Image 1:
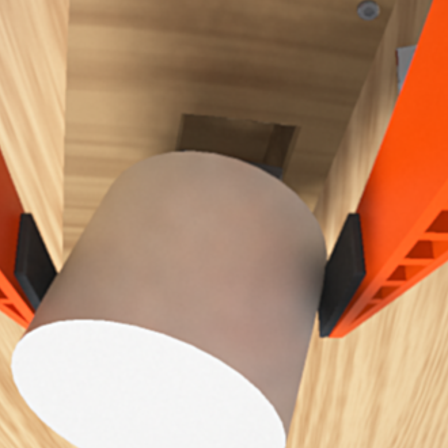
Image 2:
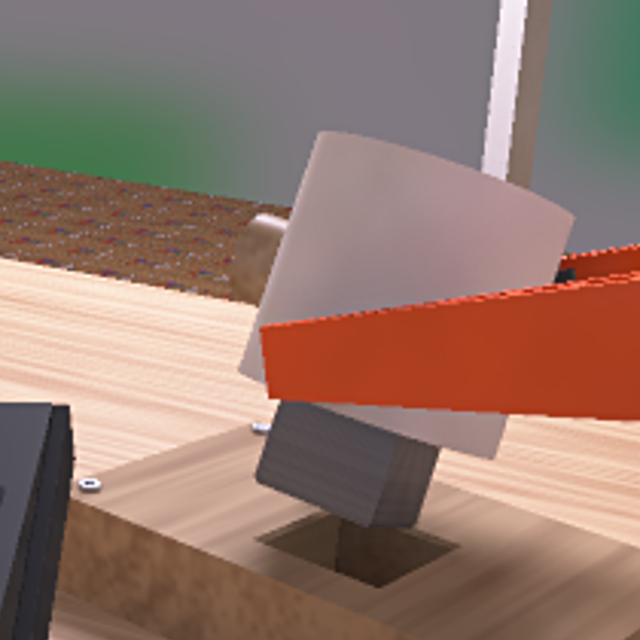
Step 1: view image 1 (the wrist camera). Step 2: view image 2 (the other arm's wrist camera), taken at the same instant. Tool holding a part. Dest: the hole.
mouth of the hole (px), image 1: [231, 164]
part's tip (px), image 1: [230, 196]
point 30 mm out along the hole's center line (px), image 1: [241, 257]
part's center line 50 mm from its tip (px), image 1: [168, 351]
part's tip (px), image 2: [334, 506]
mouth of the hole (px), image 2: [358, 542]
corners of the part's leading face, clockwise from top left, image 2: [256, 482], [305, 486], [410, 528], [367, 527]
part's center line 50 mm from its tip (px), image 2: [419, 254]
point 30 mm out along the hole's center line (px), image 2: [374, 388]
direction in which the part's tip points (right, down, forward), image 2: [-0.32, 0.95, -0.05]
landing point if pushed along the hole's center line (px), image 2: [331, 534]
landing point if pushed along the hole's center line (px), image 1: [228, 180]
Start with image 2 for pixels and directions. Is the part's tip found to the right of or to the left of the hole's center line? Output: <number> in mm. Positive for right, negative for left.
-5.1
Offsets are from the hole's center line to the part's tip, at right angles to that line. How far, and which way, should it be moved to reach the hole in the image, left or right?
5.1 mm right
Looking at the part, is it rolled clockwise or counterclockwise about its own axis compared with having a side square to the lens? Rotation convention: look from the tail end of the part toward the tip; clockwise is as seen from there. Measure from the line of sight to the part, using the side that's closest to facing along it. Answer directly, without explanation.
clockwise
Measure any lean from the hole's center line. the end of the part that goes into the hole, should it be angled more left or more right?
right
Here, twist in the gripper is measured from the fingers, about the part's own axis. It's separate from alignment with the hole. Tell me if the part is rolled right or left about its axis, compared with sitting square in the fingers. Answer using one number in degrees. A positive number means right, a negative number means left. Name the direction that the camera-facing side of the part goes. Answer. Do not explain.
0
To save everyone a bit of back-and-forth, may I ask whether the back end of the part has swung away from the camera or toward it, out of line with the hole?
Away
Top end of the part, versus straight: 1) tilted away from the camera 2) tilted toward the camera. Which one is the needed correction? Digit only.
2
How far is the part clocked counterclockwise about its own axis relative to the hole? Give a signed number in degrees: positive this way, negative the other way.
9
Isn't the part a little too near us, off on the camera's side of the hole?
No
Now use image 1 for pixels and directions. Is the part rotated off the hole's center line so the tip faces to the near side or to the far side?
far side
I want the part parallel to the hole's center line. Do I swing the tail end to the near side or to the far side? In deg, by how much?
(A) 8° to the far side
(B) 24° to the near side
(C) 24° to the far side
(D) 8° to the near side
A
